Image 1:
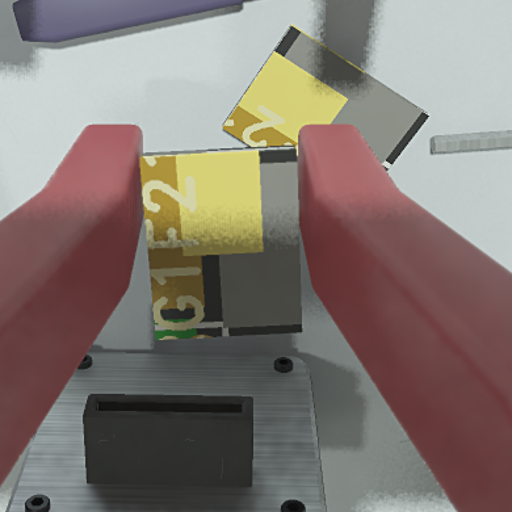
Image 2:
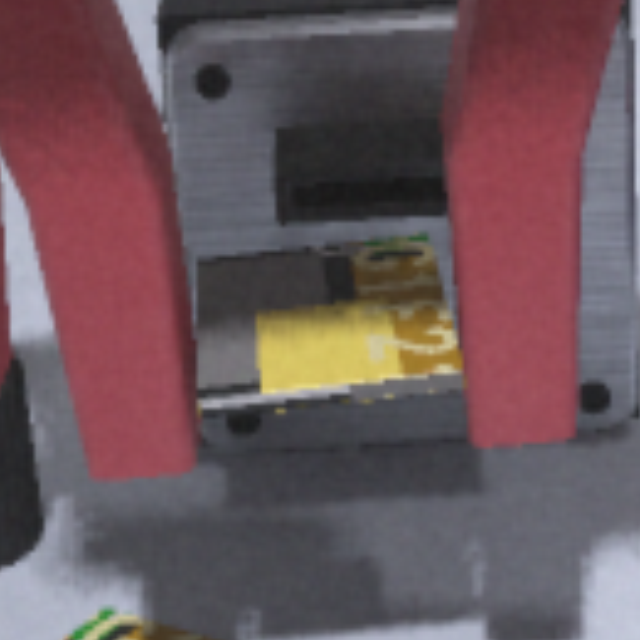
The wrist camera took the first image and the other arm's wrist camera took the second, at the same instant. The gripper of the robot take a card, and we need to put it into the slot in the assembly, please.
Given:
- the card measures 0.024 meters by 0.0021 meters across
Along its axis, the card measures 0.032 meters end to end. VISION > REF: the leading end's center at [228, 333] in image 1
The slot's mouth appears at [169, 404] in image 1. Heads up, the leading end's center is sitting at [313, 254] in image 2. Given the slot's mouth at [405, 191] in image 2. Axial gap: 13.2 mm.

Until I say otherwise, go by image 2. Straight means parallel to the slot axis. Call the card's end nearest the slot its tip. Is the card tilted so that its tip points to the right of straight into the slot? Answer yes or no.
no

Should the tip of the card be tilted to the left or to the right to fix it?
The tip should be tilted to the right.

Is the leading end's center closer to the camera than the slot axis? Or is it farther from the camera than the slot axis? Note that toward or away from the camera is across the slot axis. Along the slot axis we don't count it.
Farther

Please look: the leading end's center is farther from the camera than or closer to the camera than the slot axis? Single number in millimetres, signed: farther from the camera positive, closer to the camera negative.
+1.4

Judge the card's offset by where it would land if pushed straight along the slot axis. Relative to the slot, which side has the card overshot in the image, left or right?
Left

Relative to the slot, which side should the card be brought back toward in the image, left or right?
Right
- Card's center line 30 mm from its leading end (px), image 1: [218, 162]
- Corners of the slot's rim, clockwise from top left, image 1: [97, 398], [242, 401], [242, 411], [95, 408]
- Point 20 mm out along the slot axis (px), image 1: [166, 299]
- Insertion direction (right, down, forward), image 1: [0.00, 0.94, 0.33]
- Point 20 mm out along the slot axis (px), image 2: [412, 264]
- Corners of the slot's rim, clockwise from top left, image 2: [291, 186], [519, 172], [520, 195], [293, 209]
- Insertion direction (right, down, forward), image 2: [-0.03, -0.37, 0.93]
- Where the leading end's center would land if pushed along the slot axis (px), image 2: [314, 207]
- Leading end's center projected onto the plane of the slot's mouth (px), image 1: [228, 401]

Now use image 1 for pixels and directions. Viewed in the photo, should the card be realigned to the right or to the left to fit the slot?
Left

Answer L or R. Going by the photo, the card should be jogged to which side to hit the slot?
L
